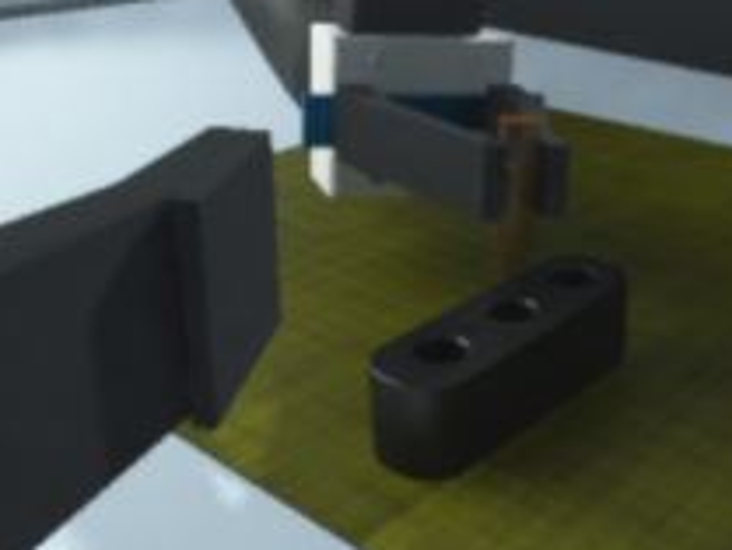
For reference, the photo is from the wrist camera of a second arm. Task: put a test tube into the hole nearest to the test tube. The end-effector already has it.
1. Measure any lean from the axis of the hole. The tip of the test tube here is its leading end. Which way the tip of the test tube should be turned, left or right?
It should be turned to the right.

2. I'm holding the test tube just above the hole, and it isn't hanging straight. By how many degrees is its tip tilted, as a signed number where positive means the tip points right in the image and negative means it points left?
-4°

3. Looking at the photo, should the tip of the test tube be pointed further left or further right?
It should be pointed further right.

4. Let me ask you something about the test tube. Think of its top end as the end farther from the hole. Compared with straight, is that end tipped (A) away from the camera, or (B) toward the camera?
A

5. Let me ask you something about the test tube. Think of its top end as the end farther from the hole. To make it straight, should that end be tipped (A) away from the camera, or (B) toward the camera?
B
